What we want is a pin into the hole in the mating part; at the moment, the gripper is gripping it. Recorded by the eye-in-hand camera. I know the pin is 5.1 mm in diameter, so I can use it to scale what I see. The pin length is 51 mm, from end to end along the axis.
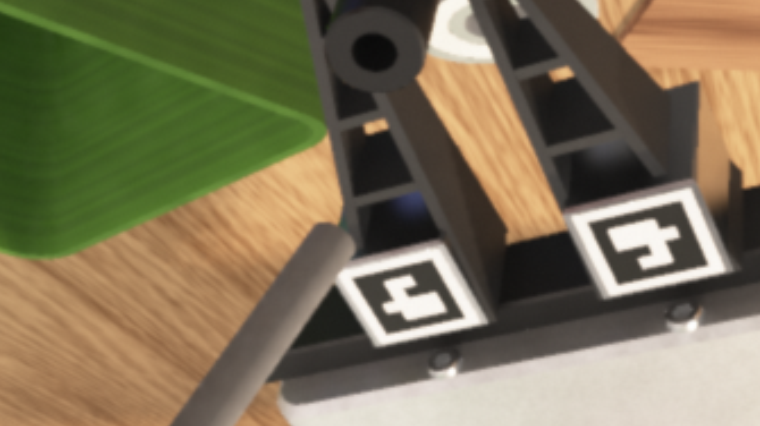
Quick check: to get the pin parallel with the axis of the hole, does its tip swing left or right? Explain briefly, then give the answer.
Tip at [333, 240]
20 mm back along its center line: [237, 376]
If it were straight, that would be at [295, 377]
The difference has a component of 57.6 px left
At about 10.41 px/mm, that's 57.6 / 10.41 = 5.5 mm
Its back end leans asin(5.5 / 20) = 16° that way, so its tip points right
=> Left
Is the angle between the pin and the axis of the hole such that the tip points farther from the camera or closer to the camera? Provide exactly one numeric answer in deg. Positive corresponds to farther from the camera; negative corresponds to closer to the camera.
-9
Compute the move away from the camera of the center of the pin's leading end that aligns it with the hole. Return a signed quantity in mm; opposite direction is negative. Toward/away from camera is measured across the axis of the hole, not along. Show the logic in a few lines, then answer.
Tip at [333, 240], hole at [374, 52]
Gap along the axis ≈ 29.9 mm
Pushed straight in, it lands at [379, 69]
Its miss has a component of 14.7 px farther from the camera
Scale that way ≈ 7.31 px/mm
Offset = 14.7 / 7.31 = 2.0 mm
=> -2.0
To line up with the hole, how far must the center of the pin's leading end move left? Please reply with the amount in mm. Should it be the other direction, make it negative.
1.1
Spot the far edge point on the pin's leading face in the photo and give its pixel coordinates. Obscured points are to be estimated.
[330, 255]
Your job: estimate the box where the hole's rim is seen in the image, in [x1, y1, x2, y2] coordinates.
[351, 32, 397, 72]
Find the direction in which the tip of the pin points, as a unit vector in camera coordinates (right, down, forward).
[0.52, -0.72, 0.47]
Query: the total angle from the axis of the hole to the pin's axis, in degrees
18
